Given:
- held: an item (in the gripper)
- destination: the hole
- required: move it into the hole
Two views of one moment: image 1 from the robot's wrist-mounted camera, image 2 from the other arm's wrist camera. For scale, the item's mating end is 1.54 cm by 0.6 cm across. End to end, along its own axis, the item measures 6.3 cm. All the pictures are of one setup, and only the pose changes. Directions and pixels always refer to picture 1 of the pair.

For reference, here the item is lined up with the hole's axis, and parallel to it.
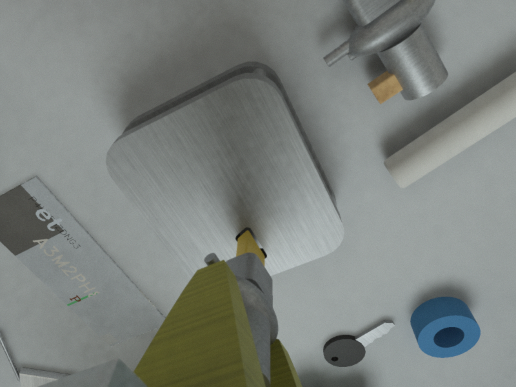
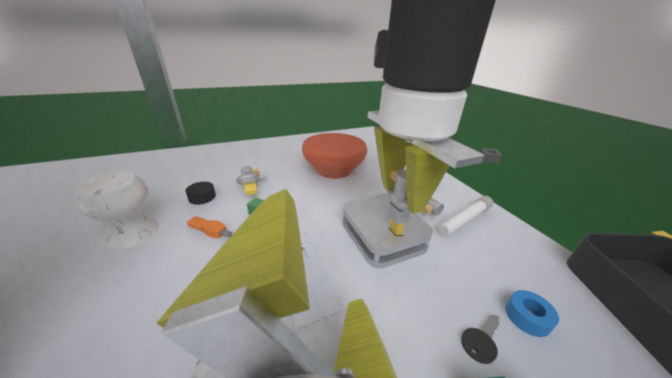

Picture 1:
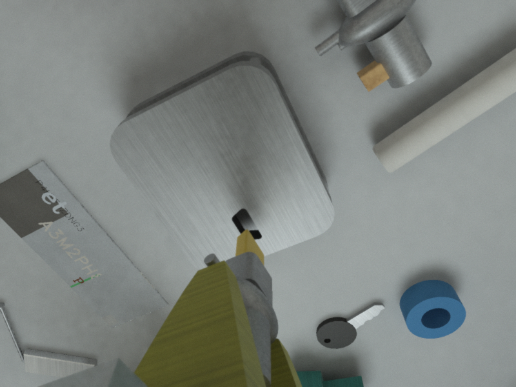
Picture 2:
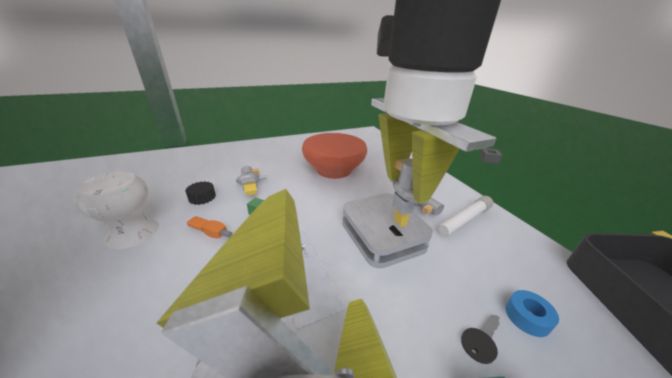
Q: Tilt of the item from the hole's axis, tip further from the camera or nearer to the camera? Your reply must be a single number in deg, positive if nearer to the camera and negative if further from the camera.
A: +1
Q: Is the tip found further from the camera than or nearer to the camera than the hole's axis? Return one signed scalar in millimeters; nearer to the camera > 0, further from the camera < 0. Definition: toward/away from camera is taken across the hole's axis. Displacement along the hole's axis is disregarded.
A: -0.6
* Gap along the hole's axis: 12.0 mm

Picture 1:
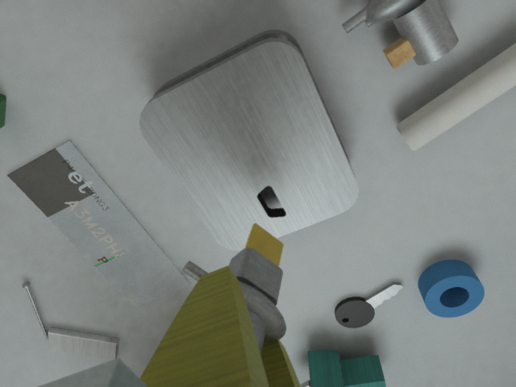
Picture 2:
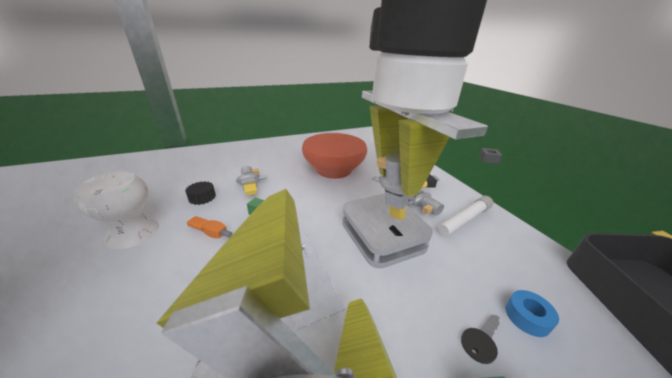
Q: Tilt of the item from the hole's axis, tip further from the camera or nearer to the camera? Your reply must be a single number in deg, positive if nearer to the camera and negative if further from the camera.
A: +5
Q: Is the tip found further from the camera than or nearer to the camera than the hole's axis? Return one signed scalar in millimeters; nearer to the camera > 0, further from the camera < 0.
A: -2.9
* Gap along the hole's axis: 20.3 mm
